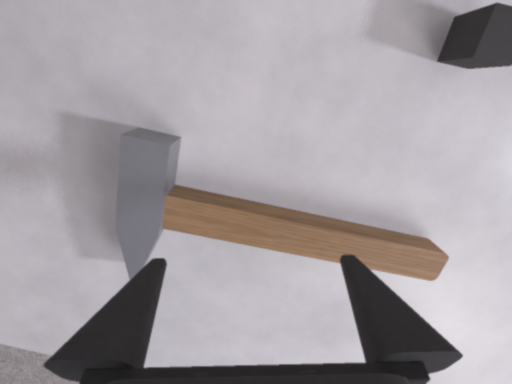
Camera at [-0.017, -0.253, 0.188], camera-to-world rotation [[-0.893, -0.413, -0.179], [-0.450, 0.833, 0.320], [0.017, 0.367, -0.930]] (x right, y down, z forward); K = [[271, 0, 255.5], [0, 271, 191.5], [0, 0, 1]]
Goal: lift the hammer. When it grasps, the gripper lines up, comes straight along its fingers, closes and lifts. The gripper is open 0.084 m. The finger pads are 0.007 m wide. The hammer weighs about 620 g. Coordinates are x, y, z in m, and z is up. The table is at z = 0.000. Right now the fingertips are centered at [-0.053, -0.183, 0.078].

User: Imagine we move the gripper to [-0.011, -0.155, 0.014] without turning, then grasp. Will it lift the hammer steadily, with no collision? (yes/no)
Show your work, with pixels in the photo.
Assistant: Open fingertips: [122, 214] and [241, 212]
Their height above the table: 0.014 m
Way in: a finger hits the hammer at [245, 224].
Answer: no
